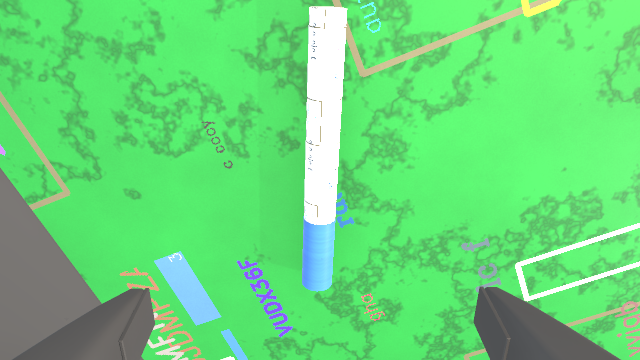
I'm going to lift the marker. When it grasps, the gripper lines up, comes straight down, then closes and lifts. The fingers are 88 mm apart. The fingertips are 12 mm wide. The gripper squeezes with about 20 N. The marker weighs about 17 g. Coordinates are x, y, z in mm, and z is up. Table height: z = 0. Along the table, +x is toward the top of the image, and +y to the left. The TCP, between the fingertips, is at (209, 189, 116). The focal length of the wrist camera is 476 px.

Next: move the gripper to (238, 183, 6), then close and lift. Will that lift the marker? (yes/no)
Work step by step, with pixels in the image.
Open fingertips: (228, 96) and (420, 96)
Their height above the table: 6 mm
Way in: clear.
The fingers overlap it by 10 mm from their tips.
Width at the pads: 16 mm
Once gripped, the pads press on it head-on.
Weight: about 17 g
Center of mass: (321, 162), 32 mm horizontally from the middle of where it's gripped
The pads can hold that.
Answer: yes
